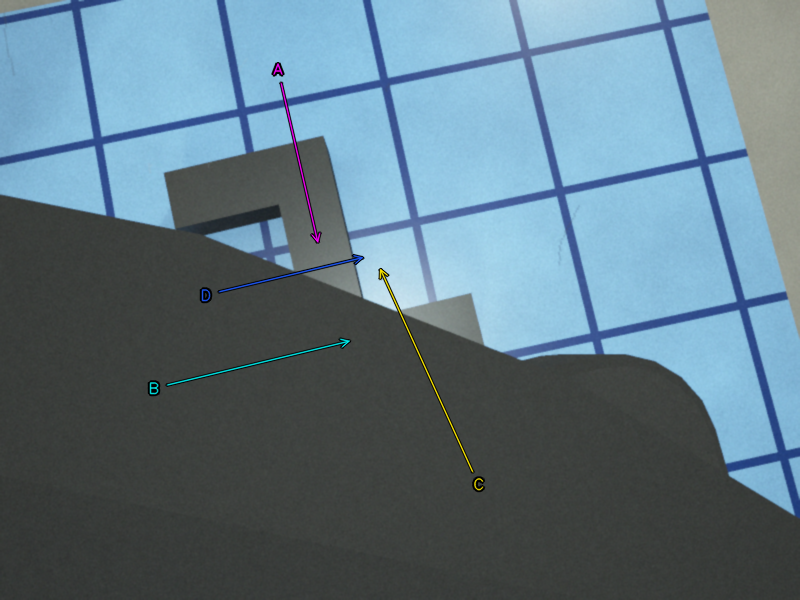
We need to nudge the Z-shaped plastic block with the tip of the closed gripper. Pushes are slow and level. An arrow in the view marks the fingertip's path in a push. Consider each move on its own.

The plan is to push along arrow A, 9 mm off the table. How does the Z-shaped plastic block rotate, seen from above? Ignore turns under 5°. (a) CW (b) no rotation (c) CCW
b

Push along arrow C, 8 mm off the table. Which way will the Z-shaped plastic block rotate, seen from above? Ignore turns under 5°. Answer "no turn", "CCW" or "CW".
CCW

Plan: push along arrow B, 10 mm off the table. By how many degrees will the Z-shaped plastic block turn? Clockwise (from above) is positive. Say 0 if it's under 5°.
-18
